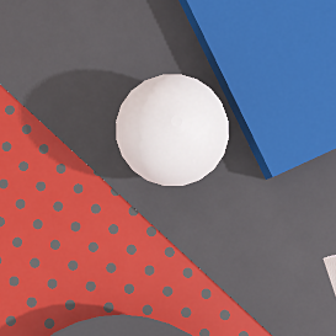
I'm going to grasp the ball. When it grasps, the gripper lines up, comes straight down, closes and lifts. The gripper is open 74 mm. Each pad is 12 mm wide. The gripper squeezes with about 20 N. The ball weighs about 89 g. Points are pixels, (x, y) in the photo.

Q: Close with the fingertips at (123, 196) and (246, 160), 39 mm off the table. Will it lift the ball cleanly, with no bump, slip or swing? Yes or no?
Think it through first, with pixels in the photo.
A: Way in: clear.
The fingers overlap it by 16 mm from their tips.
They meet a corner or a slope.
That's too steep for friction to hold.
Answer: No
